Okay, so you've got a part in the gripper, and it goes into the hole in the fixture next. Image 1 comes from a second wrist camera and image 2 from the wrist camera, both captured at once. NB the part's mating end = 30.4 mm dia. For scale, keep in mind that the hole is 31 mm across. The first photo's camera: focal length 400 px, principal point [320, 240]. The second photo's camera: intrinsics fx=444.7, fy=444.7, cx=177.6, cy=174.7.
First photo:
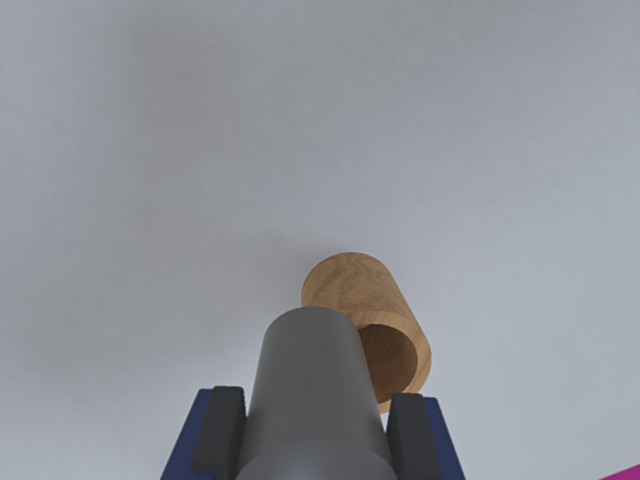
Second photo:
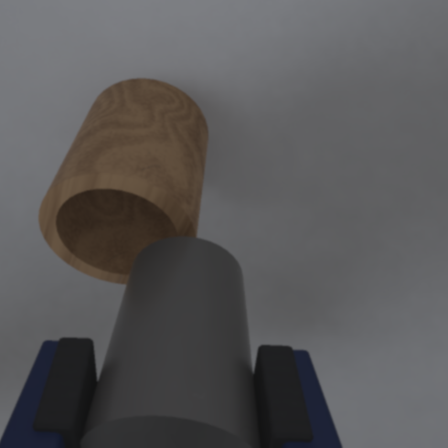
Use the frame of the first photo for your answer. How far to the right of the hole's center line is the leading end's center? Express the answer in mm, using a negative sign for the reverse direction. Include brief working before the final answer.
Leading end at [311, 346], hole at [368, 366]
Gap along the axis ≈ 3.1 mm
Pushed straight in, it lands at [311, 340]
Its miss has a component of 51.7 px to the left
Scale that way ≈ 3.29 px/mm
Offset = 51.7 / 3.29 = 15.7 mm
Answer: -15.7
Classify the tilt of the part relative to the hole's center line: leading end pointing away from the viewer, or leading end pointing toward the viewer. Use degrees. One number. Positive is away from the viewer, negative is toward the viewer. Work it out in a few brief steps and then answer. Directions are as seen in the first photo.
Leading end at [311, 346]
30 mm back along its center line: [314, 437]
If it were straight, that would be at [318, 428]
The difference has a component of 8.3 px away from the viewer
At about 3.45 px/mm, that's 8.3 / 3.45 = 2.4 mm
Its back end leans asin(2.4 / 30) = 5° that way, so its leading end points toward the viewer
Answer: -5
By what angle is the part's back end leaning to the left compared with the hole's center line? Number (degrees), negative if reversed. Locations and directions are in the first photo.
+3
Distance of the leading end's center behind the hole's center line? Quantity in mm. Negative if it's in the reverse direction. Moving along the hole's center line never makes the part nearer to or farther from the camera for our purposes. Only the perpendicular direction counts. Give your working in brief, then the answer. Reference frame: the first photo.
The first photo: leading end at [311, 346], hole at [368, 366]
The second photo: leading end at [186, 278], hole at [116, 235]
Let g be the gap along the axis, d the offset away from the first photo's camera, and s the offset to the right in the first photo
s ≈ -15.7 mm
In the first photo it looks -9.5 mm out along the axis: 0.64 g + 0.77 d + 0.07 s = -9.5
In the second photo it looks 5.5 mm out along the axis: 0.76 g - 0.58 d + 0.3 s = 5.5
Solving: g = 3.1 mm, d = -13.5 mm
Answer: -13.5
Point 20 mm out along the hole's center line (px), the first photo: [383, 415]
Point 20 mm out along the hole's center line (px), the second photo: [95, 304]
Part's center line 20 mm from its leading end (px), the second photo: [180, 347]
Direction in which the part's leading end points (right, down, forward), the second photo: [0.09, -0.56, 0.82]
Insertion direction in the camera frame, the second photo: [0.12, -0.63, 0.76]
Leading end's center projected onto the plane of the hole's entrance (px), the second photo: [187, 268]
